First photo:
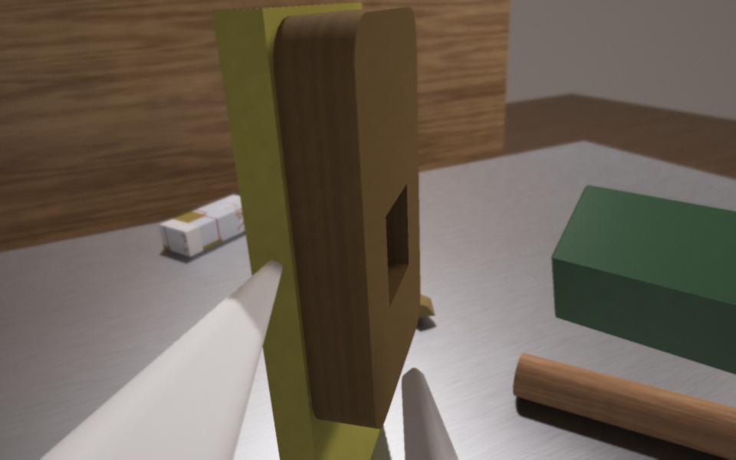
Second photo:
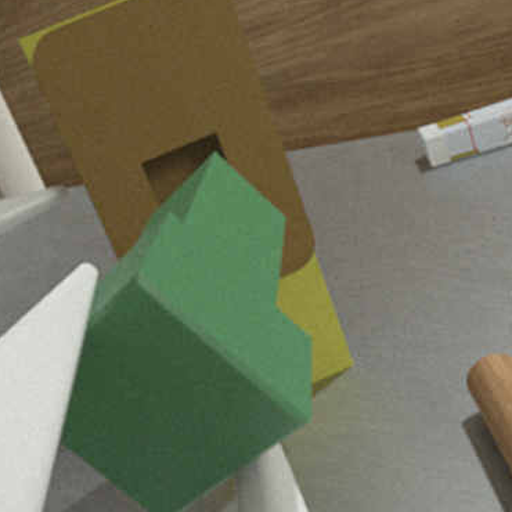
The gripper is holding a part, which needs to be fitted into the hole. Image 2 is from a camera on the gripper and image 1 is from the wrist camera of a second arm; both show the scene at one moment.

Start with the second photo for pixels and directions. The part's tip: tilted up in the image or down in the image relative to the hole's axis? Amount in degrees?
Up, 10°
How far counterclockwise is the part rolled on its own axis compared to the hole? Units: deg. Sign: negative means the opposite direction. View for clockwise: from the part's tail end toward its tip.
+27
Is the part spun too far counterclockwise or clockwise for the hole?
Counterclockwise
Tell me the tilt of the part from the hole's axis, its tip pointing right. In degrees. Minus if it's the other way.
+18
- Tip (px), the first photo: x=569, y=251
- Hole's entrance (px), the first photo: x=398, y=243
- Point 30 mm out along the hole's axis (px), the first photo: x=504, y=250
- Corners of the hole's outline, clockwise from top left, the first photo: x=406, y=183, x=408, y=264, x=389, y=308, x=385, y=216
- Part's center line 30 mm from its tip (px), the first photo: x=697, y=283
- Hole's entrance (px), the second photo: x=193, y=184
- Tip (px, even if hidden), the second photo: x=218, y=215
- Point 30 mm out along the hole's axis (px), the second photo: x=208, y=203
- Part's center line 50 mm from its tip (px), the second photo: x=185, y=312
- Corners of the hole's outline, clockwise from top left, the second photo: x=140, y=163, x=216, y=131, x=243, y=204, x=170, y=235
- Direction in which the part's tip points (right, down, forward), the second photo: [0.17, -0.41, 0.90]
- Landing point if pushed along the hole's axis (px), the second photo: x=192, y=182
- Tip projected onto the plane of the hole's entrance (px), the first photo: x=398, y=241
